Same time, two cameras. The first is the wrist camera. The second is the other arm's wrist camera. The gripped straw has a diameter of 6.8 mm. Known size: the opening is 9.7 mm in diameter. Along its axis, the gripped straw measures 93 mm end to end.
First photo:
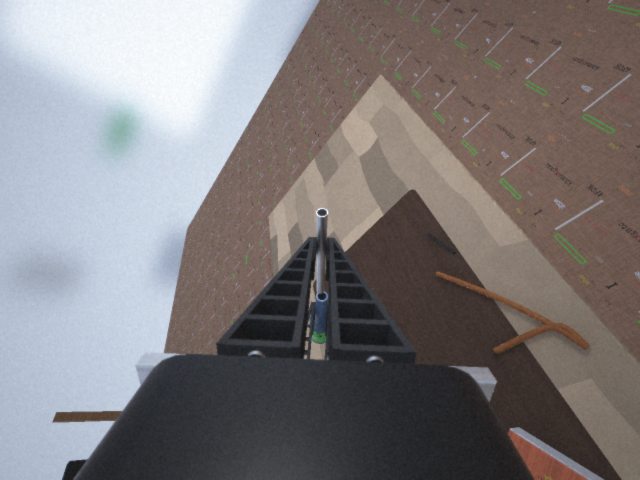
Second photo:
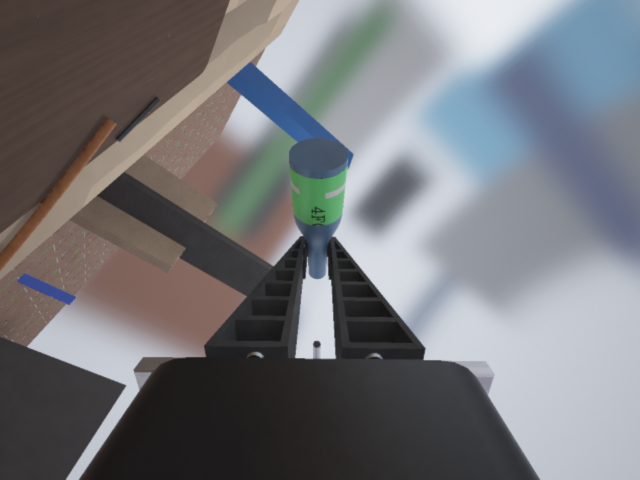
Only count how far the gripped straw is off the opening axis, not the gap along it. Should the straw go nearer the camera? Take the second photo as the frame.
No
